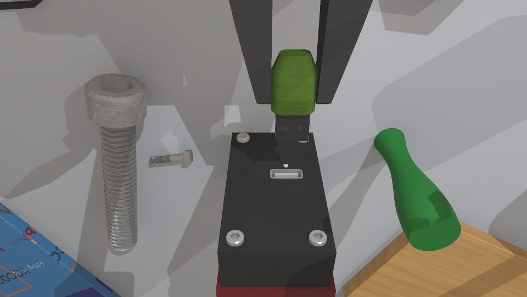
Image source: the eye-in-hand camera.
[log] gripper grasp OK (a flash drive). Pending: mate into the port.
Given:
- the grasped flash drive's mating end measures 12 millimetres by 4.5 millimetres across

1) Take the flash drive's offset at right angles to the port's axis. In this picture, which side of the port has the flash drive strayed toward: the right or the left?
It has strayed toward the right.
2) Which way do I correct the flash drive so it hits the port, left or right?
left
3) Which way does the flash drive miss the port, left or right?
right
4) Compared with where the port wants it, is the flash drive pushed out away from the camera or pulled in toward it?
Pulled in
